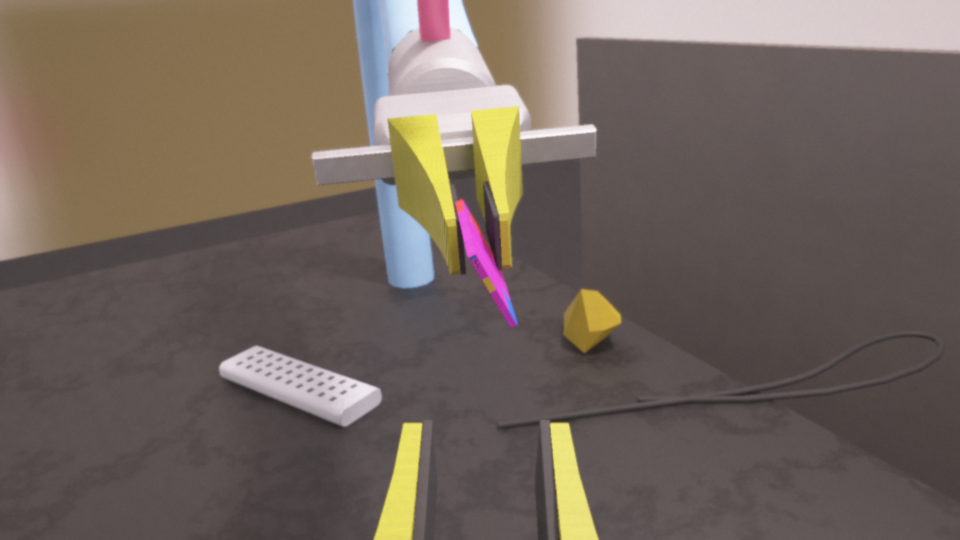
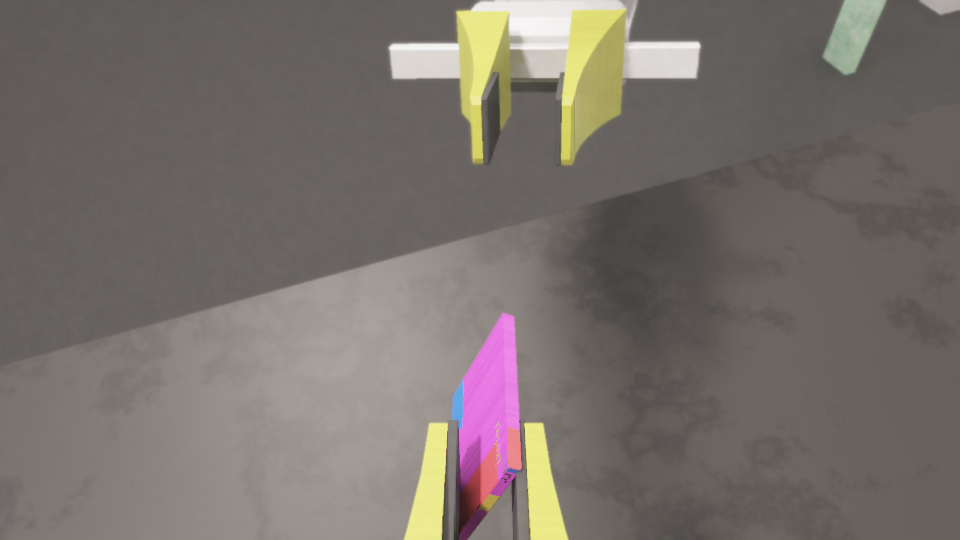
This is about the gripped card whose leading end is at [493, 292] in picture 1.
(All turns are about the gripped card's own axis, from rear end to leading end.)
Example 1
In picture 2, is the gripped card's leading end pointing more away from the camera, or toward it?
away
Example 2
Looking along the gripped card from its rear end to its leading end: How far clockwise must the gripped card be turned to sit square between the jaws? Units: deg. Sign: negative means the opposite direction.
-23
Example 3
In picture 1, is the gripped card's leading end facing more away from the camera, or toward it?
toward
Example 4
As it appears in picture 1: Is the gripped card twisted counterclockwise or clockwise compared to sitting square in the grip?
counterclockwise
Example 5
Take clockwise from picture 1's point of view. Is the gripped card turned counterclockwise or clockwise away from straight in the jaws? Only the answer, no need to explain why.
counterclockwise
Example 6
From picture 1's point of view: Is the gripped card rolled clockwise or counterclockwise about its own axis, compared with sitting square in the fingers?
counterclockwise
